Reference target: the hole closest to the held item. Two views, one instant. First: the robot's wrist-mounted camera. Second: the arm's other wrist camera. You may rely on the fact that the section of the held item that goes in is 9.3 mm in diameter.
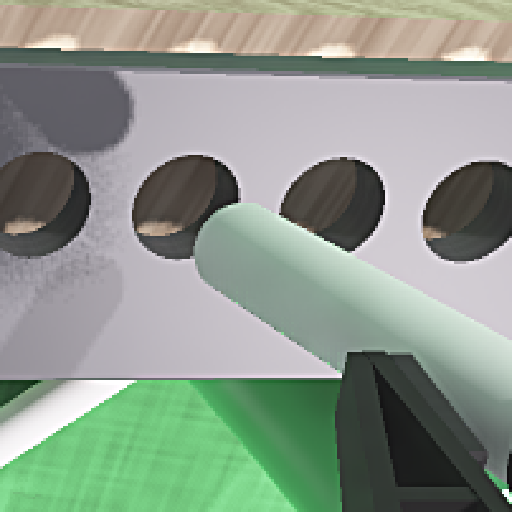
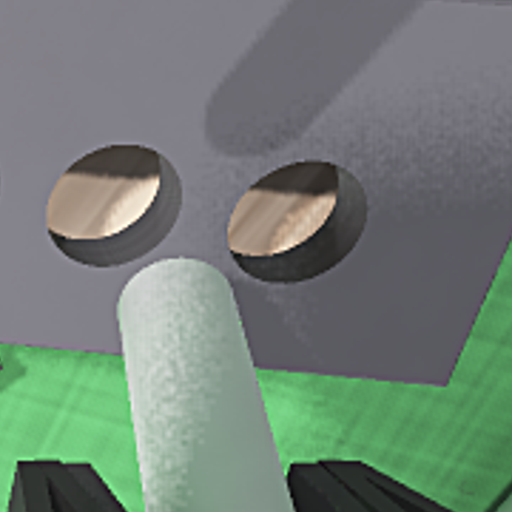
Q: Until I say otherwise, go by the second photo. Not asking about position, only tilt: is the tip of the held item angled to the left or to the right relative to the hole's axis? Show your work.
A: Tip at [174, 302]
30 mm back along its center line: [210, 475]
If it were straight, that would be at [293, 468]
The difference has a component of 76.6 px to the left
At about 14.31 px/mm, that's 76.6 / 14.31 = 5.4 mm
Its rear end leans asin(5.4 / 30) = 10° that way, so its tip points to the right
So: Right

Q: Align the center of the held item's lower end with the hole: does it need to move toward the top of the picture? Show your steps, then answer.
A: Tip at [174, 302], hole at [113, 206]
Gap along the axis ≈ 17.0 mm
Pushed straight in, it lands at [123, 232]
Its miss has a component of 25.7 px toward the bottom of the picture
Scale that way ≈ 10.03 px/mm
Offset = 25.7 / 10.03 = 2.6 mm
So: Yes

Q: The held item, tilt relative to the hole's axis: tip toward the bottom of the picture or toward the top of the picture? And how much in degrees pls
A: Up, 2°
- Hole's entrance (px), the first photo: [186, 207]
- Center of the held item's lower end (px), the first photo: [231, 243]
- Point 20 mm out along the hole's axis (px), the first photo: [253, 278]
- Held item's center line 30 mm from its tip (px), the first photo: [426, 360]
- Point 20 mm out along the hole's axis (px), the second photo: [173, 288]
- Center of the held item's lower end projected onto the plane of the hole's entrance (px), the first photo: [175, 186]

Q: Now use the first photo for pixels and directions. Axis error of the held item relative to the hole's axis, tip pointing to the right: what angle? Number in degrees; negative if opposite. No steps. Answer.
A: -10

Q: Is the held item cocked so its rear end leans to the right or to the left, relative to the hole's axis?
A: Right
